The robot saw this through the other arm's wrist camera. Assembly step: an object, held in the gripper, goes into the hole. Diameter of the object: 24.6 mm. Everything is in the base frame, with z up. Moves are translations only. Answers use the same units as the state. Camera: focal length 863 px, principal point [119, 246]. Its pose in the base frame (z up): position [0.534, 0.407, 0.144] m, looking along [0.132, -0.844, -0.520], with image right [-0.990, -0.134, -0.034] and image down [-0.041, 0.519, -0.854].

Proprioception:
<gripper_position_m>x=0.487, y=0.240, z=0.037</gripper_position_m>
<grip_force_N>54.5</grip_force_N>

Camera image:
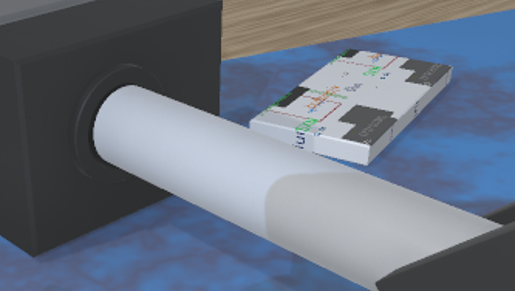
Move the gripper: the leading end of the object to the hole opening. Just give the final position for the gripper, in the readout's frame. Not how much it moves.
x=0.488, y=0.238, z=0.036
